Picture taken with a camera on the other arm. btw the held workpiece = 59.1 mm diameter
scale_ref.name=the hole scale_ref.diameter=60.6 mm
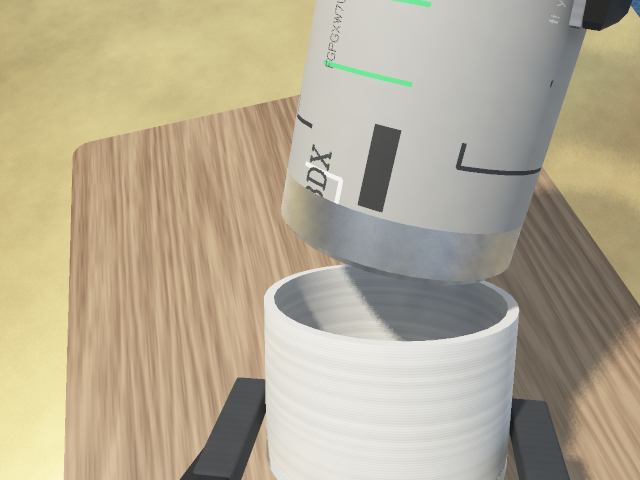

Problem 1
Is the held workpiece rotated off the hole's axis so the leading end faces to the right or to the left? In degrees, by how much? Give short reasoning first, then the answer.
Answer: Leading end at (393, 234)
50 mm back along its center line: (442, 33)
If it were straight, that would be at (400, 31)
The difference has a component of 41.6 px to the right
At about 4.32 px/mm, that's 41.6 / 4.32 = 9.6 mm
Its tail end leans asin(9.6 / 50) = 11° that way, so its leading end points to the left
Final answer: Left, 11°
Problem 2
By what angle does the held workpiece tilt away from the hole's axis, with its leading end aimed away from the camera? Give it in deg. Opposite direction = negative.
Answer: +7
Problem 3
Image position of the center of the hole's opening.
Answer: (388, 295)
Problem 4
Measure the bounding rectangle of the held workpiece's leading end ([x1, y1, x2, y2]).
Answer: [288, 198, 499, 284]
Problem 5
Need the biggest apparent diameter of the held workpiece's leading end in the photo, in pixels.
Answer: 217 px
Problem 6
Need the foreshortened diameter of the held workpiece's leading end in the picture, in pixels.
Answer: 71 px
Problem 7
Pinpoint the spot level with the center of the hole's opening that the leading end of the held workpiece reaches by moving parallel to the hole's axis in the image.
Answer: (391, 296)
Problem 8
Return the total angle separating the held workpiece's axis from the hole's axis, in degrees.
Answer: 13°
